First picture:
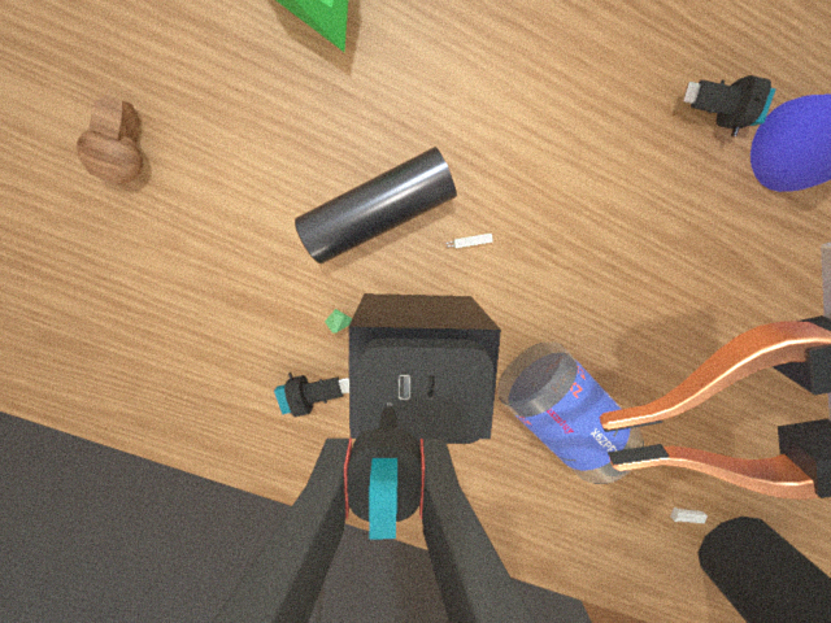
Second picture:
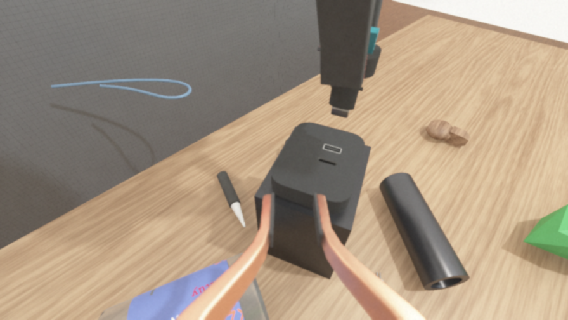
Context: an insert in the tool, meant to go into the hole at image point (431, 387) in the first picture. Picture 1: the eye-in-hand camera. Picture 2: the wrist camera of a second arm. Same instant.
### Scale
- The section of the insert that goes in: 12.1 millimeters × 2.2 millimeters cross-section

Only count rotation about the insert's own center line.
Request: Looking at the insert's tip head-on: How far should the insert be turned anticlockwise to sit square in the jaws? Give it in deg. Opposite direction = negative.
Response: 0
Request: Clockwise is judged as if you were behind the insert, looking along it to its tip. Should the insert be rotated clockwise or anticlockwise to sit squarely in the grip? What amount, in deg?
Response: 0°
